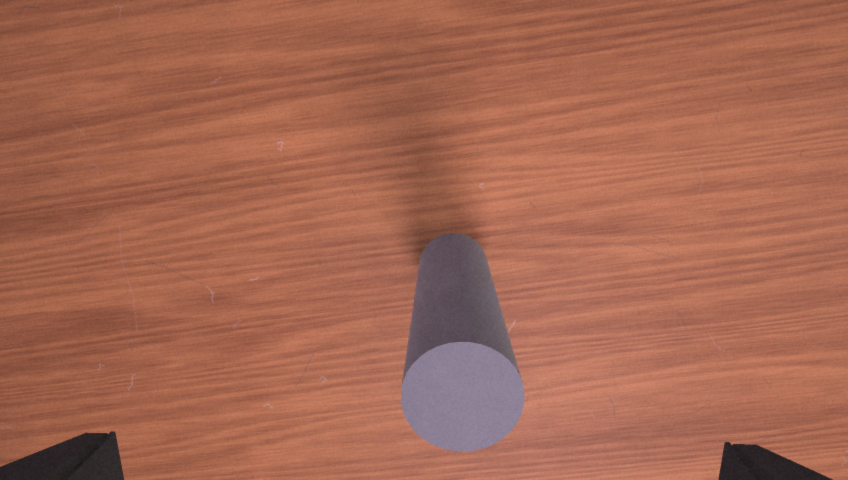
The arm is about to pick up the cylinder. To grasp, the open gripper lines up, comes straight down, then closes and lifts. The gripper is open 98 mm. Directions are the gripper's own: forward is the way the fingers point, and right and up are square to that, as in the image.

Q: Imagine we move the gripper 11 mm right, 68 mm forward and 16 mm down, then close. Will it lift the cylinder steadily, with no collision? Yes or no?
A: Yes
